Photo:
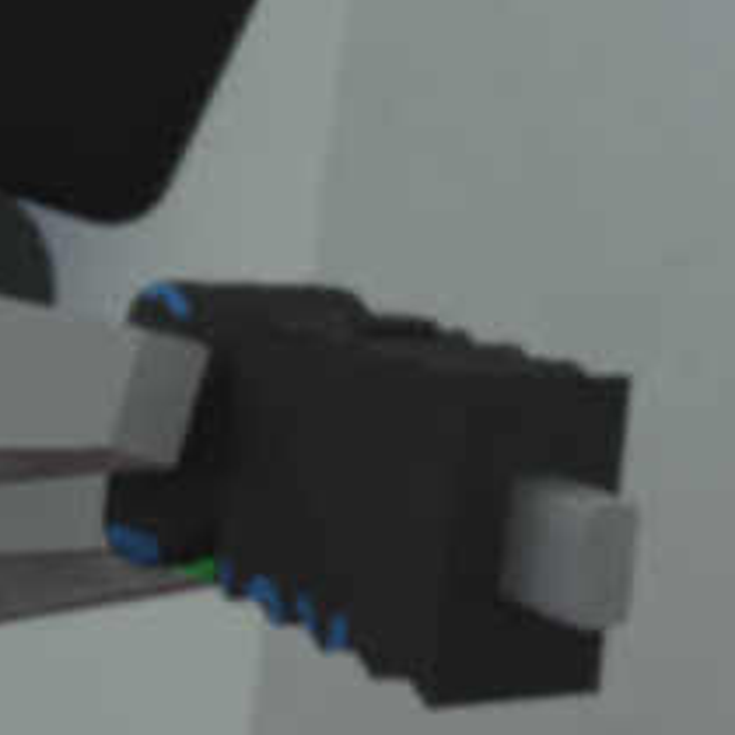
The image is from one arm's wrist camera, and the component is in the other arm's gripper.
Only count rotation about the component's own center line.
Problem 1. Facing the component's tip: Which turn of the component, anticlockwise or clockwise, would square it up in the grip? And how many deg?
15° clockwise
